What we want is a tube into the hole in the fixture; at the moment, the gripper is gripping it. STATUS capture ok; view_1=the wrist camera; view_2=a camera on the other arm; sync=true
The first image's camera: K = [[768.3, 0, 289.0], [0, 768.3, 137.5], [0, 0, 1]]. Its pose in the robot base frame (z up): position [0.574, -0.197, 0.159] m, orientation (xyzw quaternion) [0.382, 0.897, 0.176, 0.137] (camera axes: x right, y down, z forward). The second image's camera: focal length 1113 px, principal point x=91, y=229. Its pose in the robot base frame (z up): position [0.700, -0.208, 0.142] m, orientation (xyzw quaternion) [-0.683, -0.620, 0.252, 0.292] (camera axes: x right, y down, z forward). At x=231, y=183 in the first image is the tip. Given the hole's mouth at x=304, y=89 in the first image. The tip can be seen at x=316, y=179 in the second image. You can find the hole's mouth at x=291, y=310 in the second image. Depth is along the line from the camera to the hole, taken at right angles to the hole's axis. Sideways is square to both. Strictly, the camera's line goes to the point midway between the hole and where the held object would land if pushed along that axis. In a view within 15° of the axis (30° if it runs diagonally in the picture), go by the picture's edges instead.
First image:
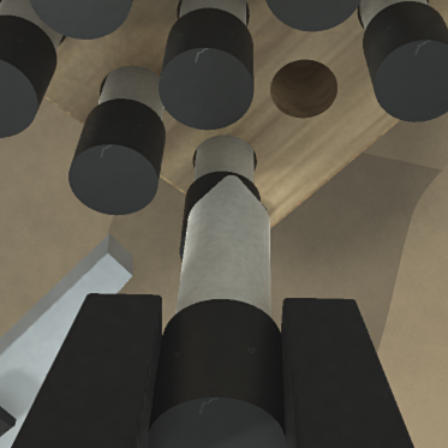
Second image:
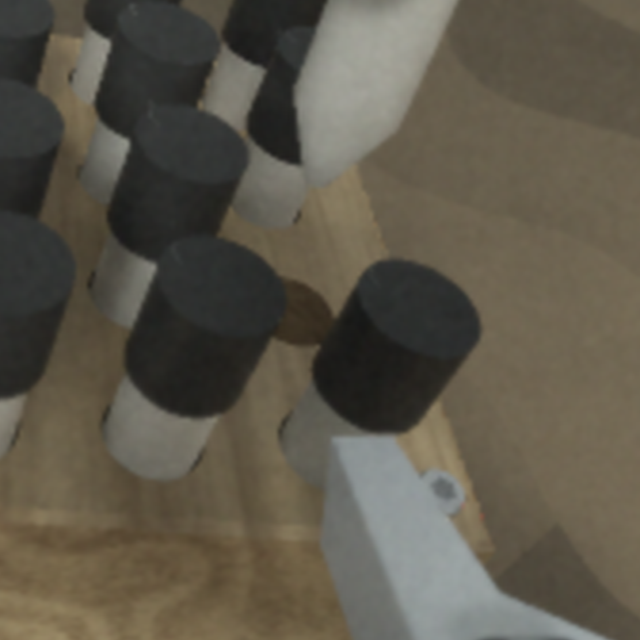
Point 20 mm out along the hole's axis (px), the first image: x=312, y=160
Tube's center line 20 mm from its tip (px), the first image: x=225, y=284
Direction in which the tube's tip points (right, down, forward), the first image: [-0.03, -0.51, 0.86]
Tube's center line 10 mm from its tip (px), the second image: x=351, y=96
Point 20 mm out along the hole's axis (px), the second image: x=357, y=187
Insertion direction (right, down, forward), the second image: [-0.23, 0.70, 0.67]
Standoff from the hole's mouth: 26.1 mm
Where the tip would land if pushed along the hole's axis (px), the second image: x=231, y=350
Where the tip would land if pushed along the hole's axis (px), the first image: x=234, y=85

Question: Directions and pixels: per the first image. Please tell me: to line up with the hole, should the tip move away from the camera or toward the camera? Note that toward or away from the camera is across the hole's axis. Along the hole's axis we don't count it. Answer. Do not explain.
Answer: Away

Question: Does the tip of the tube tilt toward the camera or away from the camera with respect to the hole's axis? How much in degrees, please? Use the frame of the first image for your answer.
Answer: 3° away

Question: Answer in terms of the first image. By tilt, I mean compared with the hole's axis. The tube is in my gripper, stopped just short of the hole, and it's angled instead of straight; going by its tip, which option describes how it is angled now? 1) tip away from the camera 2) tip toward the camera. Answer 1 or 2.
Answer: 1

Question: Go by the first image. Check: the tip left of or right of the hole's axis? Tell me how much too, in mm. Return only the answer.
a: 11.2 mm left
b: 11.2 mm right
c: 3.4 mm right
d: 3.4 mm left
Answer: a

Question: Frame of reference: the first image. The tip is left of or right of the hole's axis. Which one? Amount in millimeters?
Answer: 11.2 mm left

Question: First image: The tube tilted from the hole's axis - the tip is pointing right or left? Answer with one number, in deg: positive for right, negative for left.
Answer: 1

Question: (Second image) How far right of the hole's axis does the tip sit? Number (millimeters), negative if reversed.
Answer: -4.0
